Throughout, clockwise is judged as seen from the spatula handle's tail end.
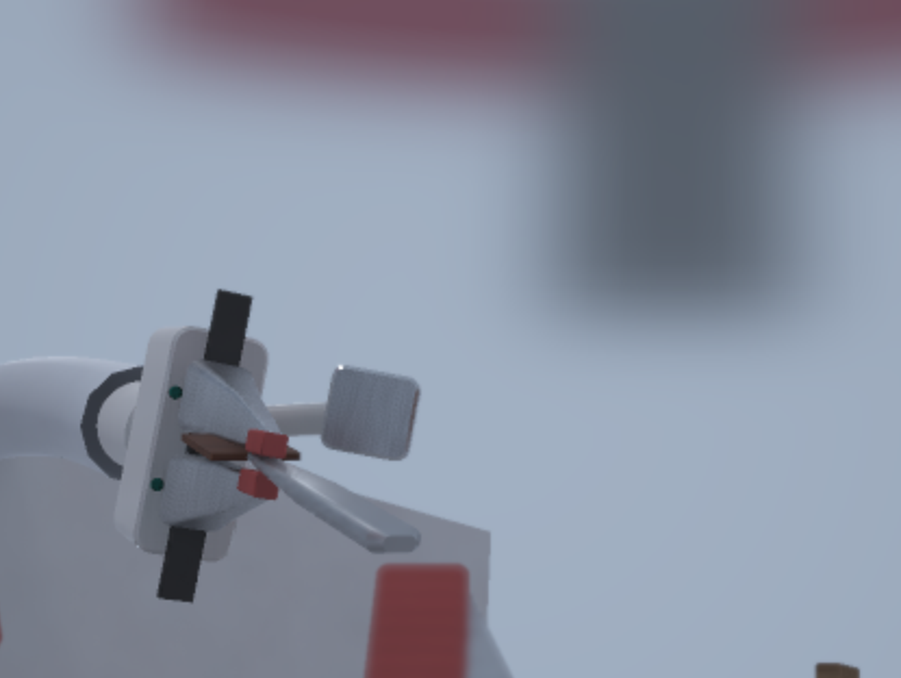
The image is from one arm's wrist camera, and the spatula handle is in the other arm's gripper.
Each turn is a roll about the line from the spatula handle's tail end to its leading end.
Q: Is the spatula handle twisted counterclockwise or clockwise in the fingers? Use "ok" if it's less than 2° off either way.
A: clockwise
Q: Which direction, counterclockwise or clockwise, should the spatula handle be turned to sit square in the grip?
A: counterclockwise
